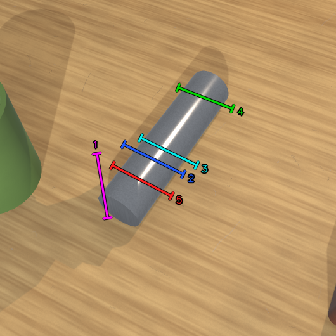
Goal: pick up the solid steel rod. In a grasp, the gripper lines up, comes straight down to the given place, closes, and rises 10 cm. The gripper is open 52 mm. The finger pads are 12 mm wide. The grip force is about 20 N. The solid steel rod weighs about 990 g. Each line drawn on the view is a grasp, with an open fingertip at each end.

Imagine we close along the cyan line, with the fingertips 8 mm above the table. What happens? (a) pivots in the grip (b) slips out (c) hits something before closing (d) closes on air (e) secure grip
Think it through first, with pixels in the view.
Open fingertips: [140, 137] and [196, 165]
Way in: clear.
The fingers overlap it by 27 mm from their tips.
Width at the pads: 34 mm
Once gripped, the pads press on it head-on.
Weight: about 990 g
Center of mass: [168, 143], 1 mm horizontally from the middle of where it's gripped
The pads can hold that.
Answer: e
